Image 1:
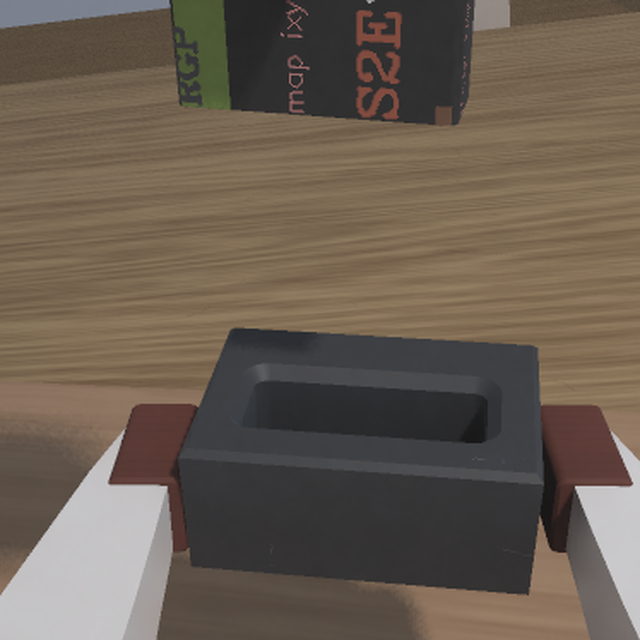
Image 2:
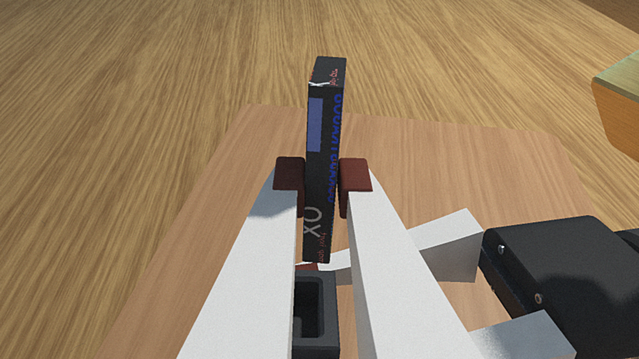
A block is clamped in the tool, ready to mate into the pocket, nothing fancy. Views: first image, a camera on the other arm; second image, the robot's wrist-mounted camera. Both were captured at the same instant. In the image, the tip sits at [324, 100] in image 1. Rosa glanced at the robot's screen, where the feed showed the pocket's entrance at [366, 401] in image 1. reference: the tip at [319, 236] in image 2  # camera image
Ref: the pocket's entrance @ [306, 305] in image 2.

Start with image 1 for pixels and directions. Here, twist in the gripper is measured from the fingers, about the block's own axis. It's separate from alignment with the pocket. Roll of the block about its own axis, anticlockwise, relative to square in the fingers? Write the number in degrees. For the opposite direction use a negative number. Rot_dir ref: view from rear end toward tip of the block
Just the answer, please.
-6
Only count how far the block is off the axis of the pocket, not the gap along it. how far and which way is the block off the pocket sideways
5.1 mm left
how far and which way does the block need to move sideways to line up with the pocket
5.1 mm right
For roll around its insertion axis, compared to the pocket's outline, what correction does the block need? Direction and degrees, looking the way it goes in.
Counterclockwise 6°
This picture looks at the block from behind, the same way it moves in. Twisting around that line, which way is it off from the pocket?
Clockwise.
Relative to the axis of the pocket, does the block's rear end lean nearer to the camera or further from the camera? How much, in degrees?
0°
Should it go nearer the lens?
No
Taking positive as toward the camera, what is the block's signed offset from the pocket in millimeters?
+3.3 mm
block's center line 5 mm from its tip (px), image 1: [324, 55]
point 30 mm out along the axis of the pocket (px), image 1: [368, 197]
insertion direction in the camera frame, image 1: [0.01, 0.81, 0.59]
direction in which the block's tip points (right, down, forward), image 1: [0.01, 0.81, 0.59]
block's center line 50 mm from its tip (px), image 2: [326, 119]
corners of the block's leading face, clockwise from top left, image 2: [310, 212], [334, 214], [329, 264], [301, 261]
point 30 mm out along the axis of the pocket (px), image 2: [308, 254]
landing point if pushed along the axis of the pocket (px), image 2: [314, 313]
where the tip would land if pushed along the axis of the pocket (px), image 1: [329, 415]
